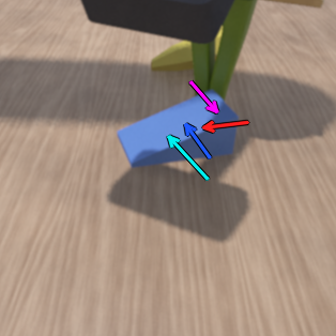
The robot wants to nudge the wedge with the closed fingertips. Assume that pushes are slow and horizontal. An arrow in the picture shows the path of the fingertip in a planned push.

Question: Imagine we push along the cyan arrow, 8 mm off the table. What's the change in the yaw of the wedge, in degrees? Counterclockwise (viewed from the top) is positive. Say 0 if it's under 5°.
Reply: -37
